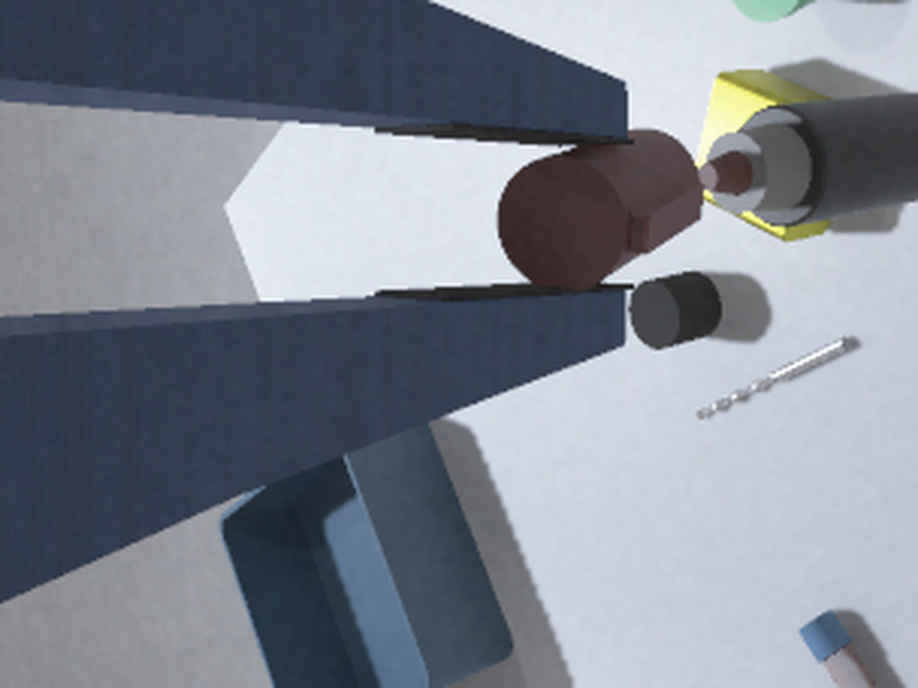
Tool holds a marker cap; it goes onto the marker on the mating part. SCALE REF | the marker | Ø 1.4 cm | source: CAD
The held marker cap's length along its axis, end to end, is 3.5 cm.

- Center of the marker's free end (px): (706, 177)
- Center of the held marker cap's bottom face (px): (645, 184)
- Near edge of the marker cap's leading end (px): (699, 173)
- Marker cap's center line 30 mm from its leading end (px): (574, 218)
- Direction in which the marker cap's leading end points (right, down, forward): [0.30, -0.19, 0.93]
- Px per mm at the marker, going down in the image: 6.7
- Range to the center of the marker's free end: 18.7 cm
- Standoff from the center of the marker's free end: 1.10 cm
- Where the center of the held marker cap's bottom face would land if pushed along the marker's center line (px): (697, 176)
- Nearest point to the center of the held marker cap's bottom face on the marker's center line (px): (655, 184)
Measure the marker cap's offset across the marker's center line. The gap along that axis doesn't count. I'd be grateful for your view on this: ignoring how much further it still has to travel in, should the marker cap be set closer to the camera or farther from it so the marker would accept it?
closer
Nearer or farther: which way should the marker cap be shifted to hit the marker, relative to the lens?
Nearer
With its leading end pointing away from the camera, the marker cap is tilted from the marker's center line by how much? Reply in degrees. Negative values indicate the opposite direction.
27
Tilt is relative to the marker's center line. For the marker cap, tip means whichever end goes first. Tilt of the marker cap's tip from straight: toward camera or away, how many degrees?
Away, 27°
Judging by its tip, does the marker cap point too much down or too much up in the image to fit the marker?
up
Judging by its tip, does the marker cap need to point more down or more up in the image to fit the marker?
down
